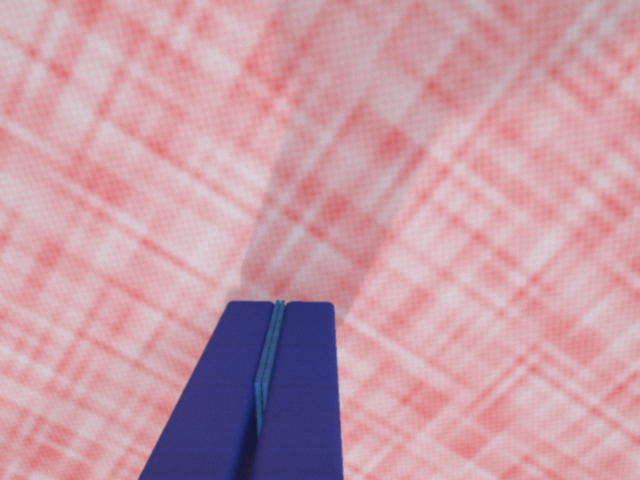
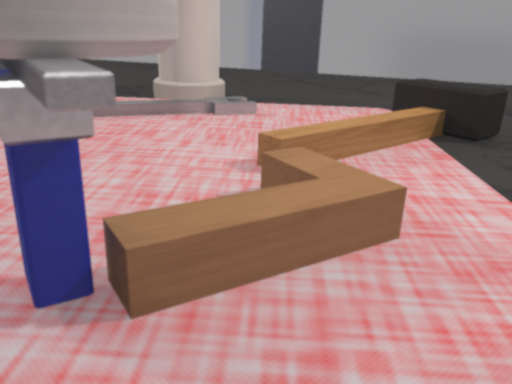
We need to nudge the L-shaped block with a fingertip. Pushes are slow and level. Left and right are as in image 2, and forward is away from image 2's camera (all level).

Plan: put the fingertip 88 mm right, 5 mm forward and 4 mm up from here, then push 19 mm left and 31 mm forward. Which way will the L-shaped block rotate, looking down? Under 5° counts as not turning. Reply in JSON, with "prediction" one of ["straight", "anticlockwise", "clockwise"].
{"prediction": "clockwise"}
